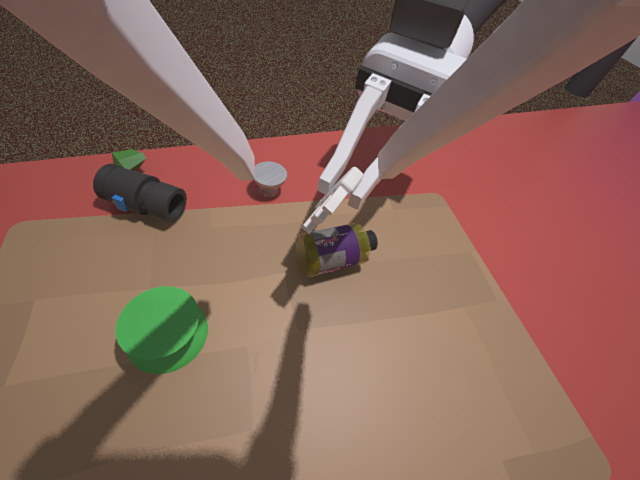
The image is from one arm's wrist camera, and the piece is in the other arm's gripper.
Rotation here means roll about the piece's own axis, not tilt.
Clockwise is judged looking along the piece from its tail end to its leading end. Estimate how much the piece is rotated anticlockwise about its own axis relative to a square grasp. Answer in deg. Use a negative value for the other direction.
23
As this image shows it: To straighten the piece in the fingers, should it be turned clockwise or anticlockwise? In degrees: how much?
23 degrees anticlockwise
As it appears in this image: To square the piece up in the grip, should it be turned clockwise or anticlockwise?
Anticlockwise
